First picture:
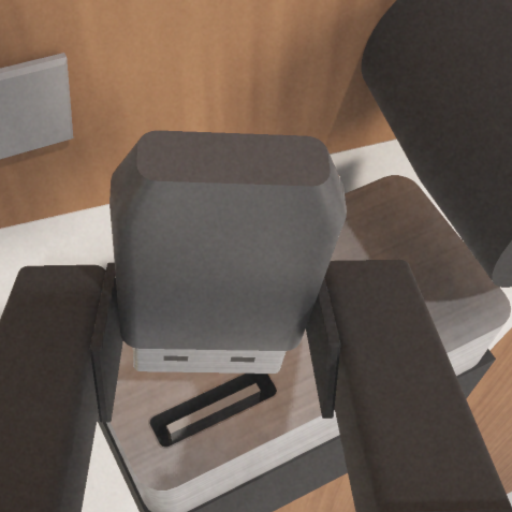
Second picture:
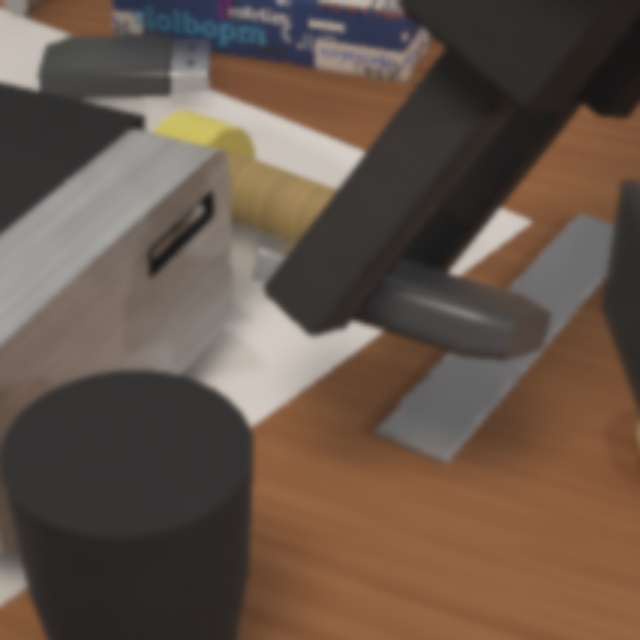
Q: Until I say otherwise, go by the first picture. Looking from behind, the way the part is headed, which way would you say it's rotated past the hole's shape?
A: Clockwise.
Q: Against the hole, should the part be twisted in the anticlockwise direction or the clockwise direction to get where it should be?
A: anticlockwise
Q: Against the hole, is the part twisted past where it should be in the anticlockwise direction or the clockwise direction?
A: clockwise
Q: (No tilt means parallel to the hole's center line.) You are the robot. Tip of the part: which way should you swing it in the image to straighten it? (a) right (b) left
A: a
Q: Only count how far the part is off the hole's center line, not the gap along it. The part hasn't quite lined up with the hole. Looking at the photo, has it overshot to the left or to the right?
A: It has overshot to the left.
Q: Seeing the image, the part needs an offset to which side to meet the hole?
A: The right
